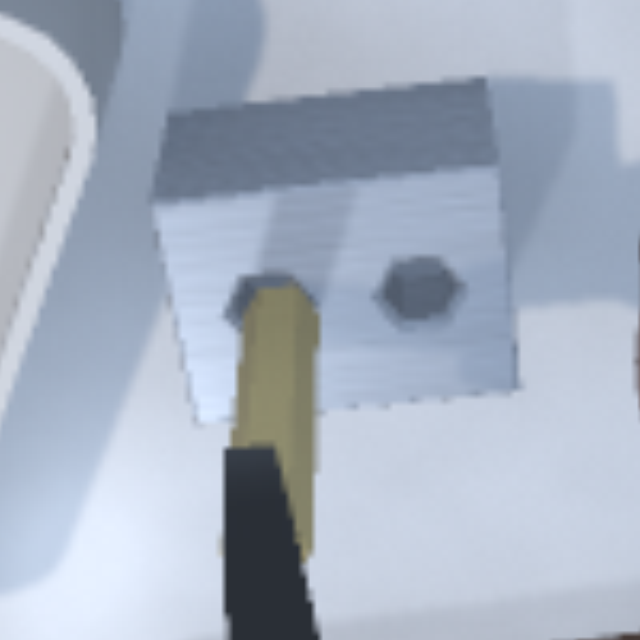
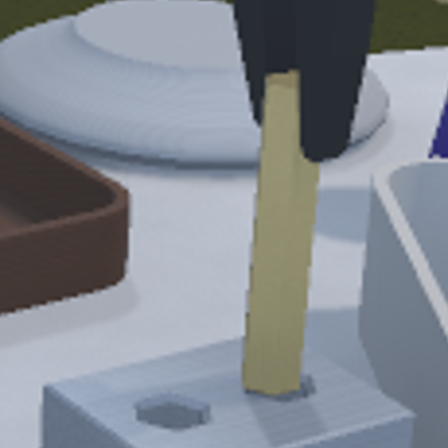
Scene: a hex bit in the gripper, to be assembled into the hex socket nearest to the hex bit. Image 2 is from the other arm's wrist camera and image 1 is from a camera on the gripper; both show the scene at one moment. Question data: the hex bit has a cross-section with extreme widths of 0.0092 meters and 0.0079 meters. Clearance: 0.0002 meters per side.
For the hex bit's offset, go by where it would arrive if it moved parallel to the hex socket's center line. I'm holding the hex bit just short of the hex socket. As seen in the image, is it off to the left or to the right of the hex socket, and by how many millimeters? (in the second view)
To the left, 1.2 mm
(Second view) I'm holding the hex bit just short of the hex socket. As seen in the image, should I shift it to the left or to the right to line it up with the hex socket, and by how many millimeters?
To the right, 1.2 mm
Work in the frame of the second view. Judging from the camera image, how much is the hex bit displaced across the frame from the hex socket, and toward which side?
1.2 mm toward the left
